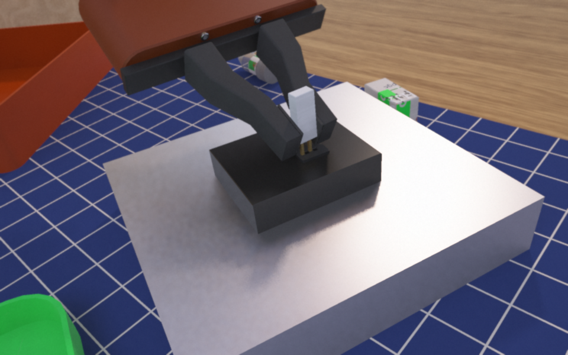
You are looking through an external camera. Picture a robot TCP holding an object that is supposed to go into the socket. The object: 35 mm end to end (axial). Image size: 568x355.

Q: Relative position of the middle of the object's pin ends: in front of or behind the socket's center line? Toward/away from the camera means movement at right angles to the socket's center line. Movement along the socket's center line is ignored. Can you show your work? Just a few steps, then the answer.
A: Tip at (306, 152), socket at (311, 150)
Gap along the axis ≈ 0.1 mm
Pushed straight in, it lands at (306, 152)
Its miss has a component of 1.6 px toward the viewer
Scale that way ≈ 1.03 px/mm
Offset = 1.6 / 1.03 = 1.6 mm
Answer: In front

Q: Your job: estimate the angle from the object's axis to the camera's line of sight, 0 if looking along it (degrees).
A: 57°

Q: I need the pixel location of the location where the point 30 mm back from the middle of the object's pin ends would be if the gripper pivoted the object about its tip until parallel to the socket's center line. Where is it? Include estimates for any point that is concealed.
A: (301, 101)
